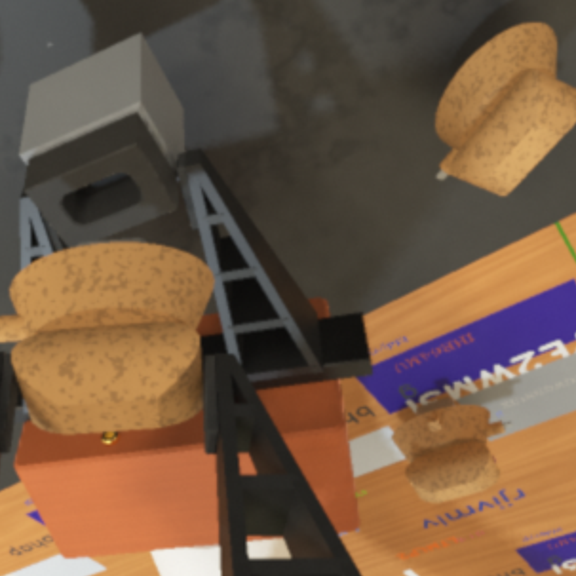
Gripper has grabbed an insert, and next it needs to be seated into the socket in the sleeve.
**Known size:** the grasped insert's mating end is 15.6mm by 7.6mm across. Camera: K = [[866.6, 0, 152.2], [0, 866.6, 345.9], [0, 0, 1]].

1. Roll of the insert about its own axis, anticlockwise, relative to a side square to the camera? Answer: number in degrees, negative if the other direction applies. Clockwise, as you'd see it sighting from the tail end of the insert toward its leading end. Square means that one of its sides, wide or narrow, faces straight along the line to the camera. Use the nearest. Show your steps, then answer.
Across its leading end, its midline runs from [77, 255] to [147, 249]
Square to the camera, that would run from [76, 252] to [147, 253]
So it's rolled about 8° anticlockwise
=> 8
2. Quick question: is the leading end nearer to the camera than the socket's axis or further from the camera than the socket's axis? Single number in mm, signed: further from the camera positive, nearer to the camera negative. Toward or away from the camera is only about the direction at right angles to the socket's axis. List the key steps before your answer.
Leading end at [112, 252], socket at [101, 200]
Gap along the axis ≈ 18.4 mm
Pushed straight in, it lands at [114, 195]
Its miss has a component of 6.0 px nearer to the camera
Scale that way ≈ 3.49 px/mm
Offset = 6.0 / 3.49 = 1.7 mm
=> -1.7
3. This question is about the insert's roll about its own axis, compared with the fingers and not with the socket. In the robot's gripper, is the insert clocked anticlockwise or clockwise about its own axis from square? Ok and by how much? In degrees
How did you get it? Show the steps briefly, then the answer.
Across its leading end, its midline runs from [77, 255] to [147, 249]
Square in the fingers, that would run from [76, 253] to [147, 252]
So it's rolled about 6° anticlockwise
=> anticlockwise, 6°
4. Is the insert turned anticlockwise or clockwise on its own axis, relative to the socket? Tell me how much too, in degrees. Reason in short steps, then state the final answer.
Across its leading end, its midline runs from [77, 255] to [147, 249]
Matched to the socket, that would run from [81, 265] to [143, 240]
So it's rolled about 22° clockwise
=> clockwise, 22°
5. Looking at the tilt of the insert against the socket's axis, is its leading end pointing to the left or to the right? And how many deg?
left, 1°
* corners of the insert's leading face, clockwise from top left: [74, 242], [146, 237], [149, 262], [79, 268]
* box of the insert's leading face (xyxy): [74, 237, 149, 268]
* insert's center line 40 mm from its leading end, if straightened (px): [106, 407]
